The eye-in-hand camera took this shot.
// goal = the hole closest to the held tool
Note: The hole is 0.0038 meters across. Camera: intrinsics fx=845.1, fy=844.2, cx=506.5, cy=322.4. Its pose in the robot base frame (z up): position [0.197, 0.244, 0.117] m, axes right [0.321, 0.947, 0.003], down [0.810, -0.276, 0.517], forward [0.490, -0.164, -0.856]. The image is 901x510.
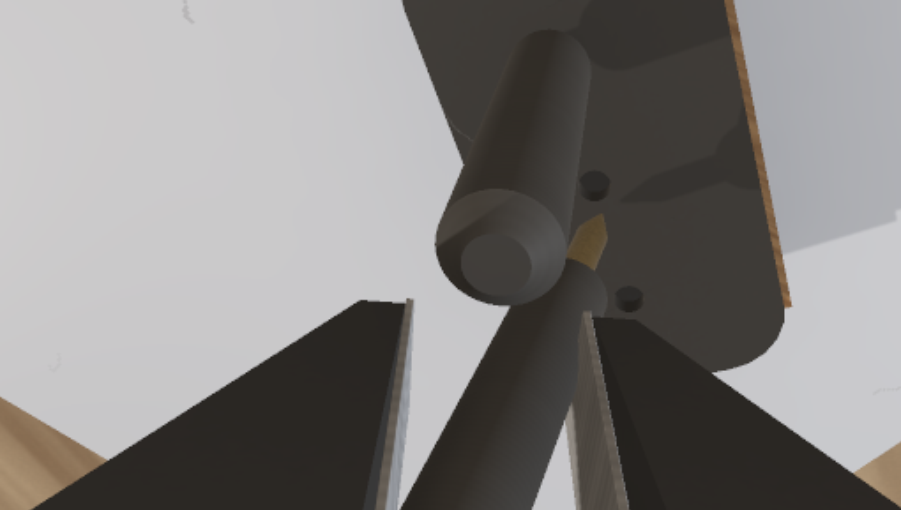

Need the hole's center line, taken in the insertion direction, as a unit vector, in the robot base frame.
[0.00, 0.13, -0.99]

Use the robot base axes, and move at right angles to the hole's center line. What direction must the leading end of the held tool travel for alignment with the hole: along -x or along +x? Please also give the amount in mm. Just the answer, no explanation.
-x, 3 mm

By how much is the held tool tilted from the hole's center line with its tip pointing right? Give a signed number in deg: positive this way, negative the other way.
9.5

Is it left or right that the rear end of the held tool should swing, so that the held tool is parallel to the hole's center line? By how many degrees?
Right, 9.5°

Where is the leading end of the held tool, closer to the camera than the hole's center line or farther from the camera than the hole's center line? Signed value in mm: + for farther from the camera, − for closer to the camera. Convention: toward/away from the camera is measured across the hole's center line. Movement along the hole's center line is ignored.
3

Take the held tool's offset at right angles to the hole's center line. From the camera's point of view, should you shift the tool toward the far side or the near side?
The near side

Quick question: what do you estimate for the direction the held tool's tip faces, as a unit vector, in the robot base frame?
[0.05, 0.29, -0.96]

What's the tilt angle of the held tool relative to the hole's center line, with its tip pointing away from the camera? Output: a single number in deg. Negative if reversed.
-0.5

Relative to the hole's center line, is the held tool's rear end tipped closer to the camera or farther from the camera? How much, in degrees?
Farther, 0.5°
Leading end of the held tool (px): [601, 215]
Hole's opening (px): [594, 186]
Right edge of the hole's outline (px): [611, 187]
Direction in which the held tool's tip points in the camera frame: [0.29, -0.54, 0.79]
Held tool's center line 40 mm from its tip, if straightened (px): [584, 450]
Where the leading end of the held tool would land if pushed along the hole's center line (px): [601, 206]
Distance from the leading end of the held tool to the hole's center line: 3 mm
